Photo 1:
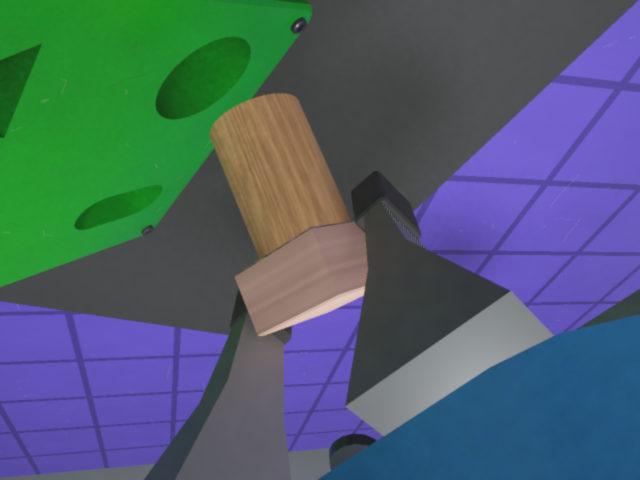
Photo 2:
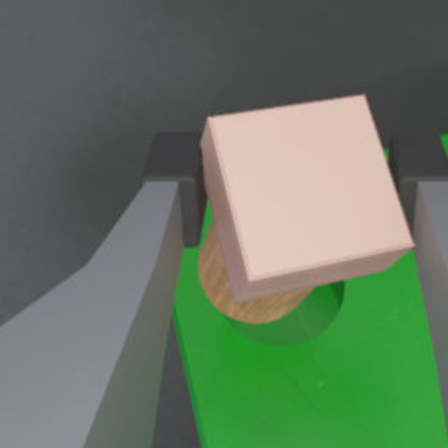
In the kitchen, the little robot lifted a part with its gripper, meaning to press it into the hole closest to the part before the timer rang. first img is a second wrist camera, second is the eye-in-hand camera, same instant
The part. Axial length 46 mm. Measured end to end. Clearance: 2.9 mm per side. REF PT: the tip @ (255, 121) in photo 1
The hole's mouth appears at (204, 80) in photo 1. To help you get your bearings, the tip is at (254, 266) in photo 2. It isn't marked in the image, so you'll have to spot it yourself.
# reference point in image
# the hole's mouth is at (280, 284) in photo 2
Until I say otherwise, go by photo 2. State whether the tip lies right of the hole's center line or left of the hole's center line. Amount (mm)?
left, 5.1 mm
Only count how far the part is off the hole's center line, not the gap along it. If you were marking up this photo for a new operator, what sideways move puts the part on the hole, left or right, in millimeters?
Right, 5.1 mm
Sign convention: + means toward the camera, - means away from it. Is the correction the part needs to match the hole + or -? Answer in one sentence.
The correction is -.
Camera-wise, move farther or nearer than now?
Farther
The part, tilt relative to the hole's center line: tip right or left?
left
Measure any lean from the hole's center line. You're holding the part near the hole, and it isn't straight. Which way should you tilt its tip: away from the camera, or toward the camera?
toward
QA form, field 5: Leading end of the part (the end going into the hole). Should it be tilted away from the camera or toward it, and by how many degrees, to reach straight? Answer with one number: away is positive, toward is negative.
-9°
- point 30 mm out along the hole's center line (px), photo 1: (278, 174)
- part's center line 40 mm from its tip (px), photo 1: (322, 279)
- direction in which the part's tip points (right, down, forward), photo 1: [-0.39, -0.90, 0.17]
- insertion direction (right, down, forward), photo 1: [-0.61, -0.78, 0.11]
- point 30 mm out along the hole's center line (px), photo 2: (279, 219)
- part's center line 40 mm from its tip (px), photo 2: (301, 195)
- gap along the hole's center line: 18.0 mm
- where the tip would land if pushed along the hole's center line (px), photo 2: (257, 301)
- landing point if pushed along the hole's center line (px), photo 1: (209, 63)
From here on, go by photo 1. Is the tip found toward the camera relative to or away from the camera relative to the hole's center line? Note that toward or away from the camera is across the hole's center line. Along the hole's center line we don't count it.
toward
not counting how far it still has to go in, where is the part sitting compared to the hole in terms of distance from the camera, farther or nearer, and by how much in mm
nearer, 5.2 mm
